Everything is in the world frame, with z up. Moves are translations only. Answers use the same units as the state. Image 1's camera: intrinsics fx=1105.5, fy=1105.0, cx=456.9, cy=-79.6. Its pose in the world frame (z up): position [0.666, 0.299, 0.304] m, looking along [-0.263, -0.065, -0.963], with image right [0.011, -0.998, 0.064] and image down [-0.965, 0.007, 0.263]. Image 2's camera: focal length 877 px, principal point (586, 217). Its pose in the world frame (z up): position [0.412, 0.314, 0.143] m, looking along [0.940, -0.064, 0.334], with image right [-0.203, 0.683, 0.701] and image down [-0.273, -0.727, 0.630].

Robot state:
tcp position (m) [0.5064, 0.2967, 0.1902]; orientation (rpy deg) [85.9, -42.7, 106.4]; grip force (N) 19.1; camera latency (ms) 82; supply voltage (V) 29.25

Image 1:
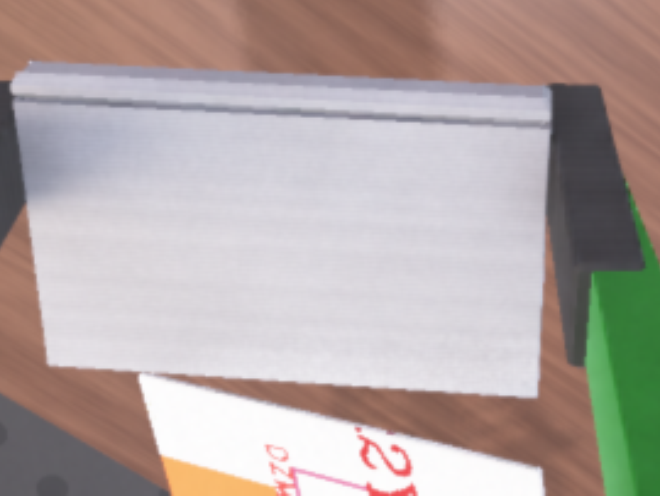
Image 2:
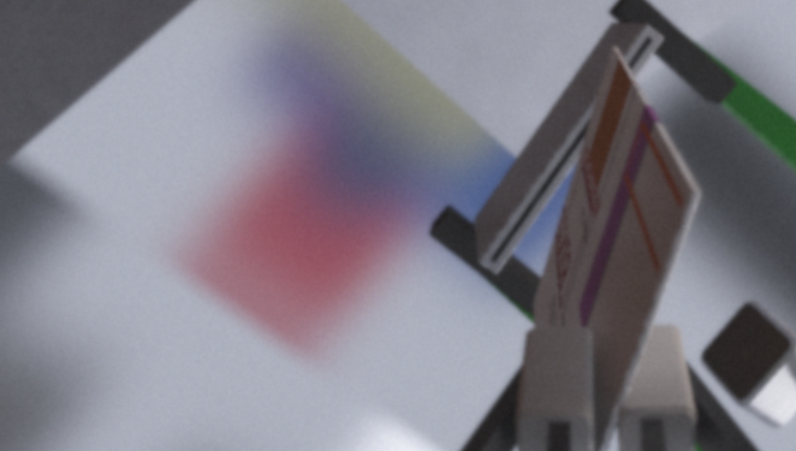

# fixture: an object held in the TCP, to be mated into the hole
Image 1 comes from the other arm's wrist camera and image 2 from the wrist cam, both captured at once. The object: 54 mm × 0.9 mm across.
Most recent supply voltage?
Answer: 29.25 V
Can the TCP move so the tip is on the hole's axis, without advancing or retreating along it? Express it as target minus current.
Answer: [0.0003, 0.0035, -0.0036]
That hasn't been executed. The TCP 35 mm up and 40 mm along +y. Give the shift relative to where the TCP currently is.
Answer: [0.0000, 0.0400, 0.0350]
